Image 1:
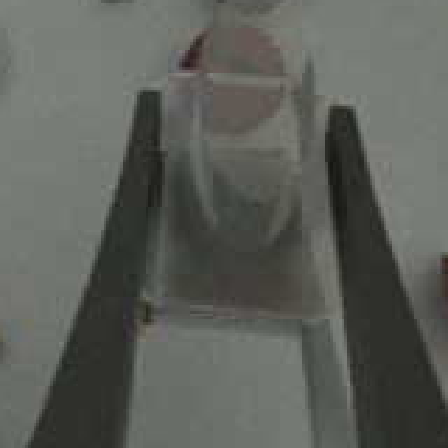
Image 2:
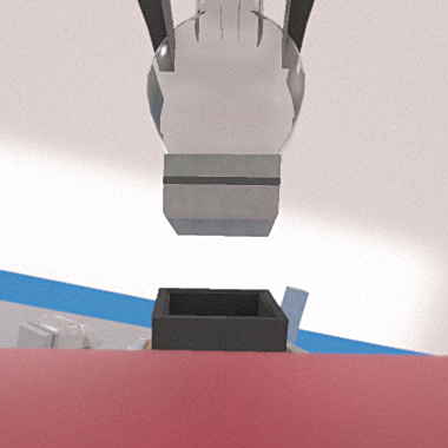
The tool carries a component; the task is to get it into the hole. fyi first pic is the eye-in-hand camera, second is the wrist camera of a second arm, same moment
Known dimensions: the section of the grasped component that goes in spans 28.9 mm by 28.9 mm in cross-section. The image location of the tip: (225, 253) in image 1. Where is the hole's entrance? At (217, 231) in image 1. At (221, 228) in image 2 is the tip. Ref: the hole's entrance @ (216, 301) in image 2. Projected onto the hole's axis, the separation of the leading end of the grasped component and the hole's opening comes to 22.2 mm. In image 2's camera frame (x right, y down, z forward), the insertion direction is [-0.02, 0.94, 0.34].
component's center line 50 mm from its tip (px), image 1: (244, 145)
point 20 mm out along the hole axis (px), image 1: (223, 225)
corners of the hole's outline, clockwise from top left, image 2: (169, 289), (259, 291), (273, 316), (165, 314)
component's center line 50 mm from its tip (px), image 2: (228, 41)
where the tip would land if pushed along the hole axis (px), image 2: (218, 306)
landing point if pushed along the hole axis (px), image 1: (219, 258)
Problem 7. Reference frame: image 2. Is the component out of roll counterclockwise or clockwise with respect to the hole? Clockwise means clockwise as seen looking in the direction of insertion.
clockwise
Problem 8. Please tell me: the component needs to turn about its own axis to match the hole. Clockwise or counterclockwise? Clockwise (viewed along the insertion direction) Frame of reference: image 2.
counterclockwise
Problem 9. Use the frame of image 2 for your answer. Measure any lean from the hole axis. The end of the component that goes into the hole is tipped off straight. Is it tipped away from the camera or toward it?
toward
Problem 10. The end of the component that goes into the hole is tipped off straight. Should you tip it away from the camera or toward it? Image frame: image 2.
away
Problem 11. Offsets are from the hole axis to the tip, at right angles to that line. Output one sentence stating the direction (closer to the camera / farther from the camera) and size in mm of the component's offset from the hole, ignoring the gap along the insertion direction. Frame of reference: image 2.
The component is 5.5 mm closer to the camera.
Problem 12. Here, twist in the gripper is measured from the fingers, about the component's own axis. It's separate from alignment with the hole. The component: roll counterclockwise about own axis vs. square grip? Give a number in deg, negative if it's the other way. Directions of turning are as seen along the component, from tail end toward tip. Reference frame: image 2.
0
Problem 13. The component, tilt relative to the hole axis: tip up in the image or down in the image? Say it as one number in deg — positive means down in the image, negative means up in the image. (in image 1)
16
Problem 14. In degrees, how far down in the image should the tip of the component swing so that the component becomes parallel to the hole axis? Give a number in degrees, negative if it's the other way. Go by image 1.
-16
